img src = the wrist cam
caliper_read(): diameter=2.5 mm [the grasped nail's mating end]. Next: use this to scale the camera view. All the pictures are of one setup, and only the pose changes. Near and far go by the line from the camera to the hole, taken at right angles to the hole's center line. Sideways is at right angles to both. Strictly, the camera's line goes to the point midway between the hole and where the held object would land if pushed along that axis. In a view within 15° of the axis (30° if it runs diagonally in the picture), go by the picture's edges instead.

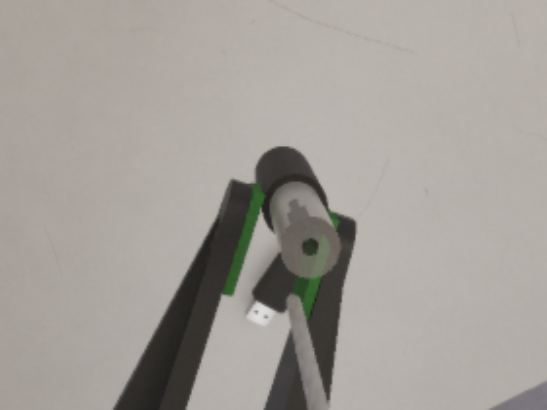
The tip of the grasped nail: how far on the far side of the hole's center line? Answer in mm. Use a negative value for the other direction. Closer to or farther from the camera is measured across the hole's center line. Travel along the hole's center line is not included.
5
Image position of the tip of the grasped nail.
[291, 294]

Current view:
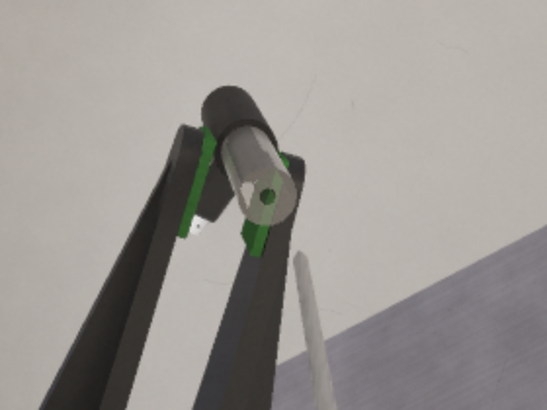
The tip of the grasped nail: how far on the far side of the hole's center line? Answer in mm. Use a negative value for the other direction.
7
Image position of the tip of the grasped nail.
[298, 251]

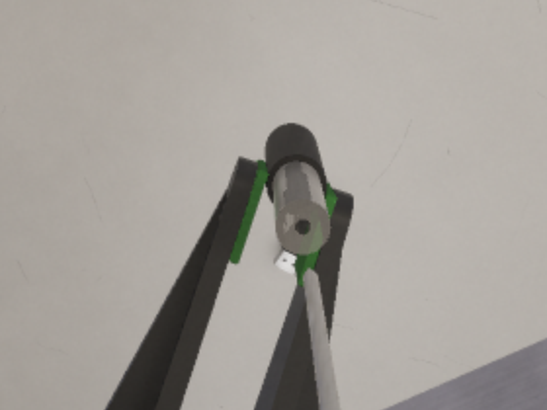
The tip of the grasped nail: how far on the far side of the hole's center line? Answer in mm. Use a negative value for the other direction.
0
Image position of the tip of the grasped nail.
[309, 269]

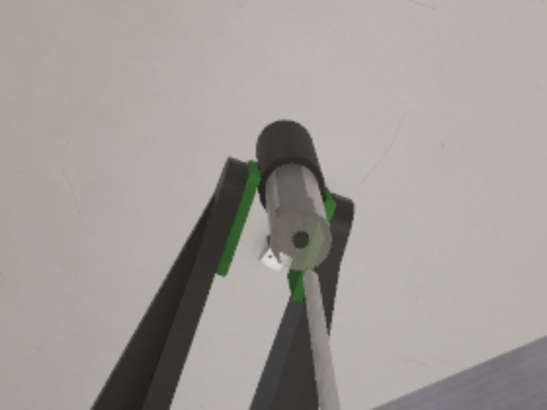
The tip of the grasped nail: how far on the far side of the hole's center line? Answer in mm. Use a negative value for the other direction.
4
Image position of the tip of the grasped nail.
[309, 269]

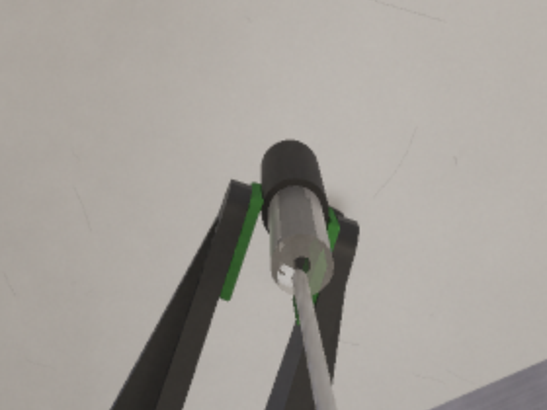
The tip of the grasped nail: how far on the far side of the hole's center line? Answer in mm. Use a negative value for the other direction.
0
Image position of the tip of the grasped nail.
[297, 269]

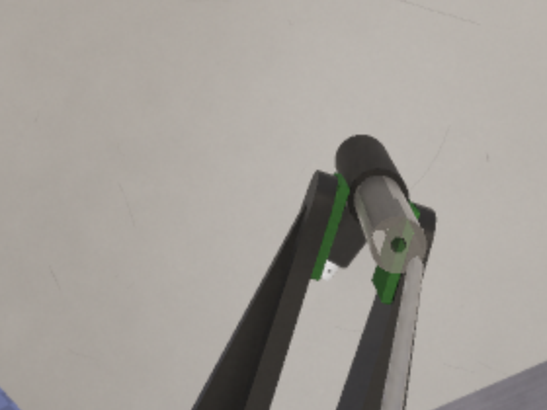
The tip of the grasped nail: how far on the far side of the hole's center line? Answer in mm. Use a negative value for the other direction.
-4
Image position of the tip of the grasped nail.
[417, 256]

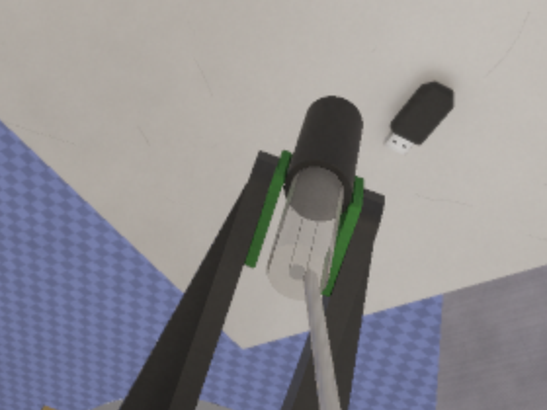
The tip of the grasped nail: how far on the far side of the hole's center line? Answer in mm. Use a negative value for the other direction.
-2
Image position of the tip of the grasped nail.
[309, 269]

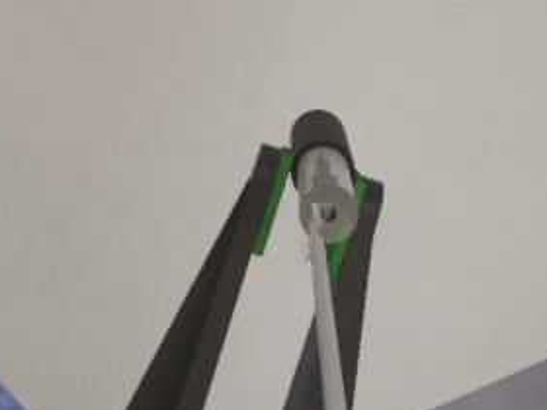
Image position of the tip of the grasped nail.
[315, 233]
